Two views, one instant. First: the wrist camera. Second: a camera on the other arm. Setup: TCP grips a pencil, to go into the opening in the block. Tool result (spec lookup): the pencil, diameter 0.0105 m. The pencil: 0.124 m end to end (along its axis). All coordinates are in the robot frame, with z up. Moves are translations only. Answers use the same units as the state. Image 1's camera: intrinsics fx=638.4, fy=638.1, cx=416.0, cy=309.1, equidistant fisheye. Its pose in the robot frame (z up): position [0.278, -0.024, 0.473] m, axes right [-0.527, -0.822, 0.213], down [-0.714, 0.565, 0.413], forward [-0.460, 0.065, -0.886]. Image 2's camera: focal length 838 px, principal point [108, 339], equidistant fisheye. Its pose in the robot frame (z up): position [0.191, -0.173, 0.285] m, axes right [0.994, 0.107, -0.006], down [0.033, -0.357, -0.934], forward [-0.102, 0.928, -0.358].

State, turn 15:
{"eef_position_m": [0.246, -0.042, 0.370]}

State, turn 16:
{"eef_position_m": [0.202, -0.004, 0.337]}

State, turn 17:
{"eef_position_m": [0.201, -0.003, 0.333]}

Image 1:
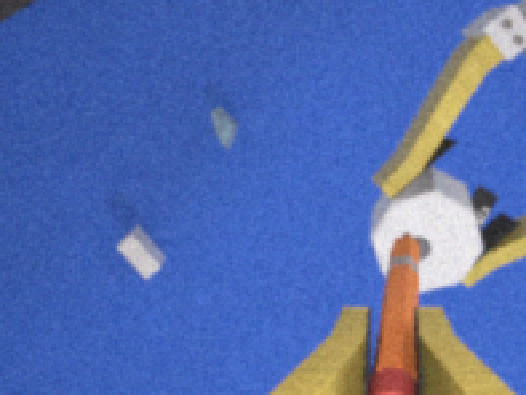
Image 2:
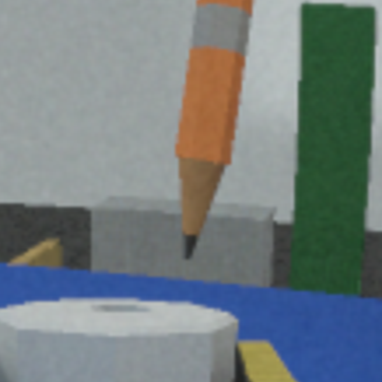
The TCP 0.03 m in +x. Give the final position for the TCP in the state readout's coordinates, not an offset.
[0.231, -0.003, 0.333]
